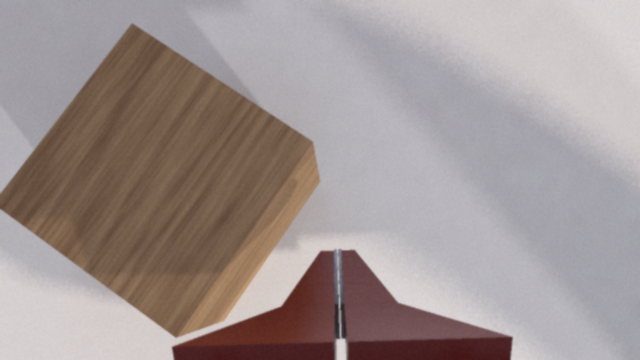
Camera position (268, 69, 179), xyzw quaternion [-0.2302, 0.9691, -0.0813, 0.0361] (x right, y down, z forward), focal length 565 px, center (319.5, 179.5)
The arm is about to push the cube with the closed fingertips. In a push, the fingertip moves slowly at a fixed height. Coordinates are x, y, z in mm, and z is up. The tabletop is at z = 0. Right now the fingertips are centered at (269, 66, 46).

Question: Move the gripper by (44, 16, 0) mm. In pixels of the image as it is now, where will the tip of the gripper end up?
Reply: (140, 241)

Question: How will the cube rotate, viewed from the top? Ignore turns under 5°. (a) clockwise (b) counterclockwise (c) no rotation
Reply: a

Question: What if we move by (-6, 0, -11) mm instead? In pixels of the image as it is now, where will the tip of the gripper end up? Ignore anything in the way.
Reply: (360, 277)
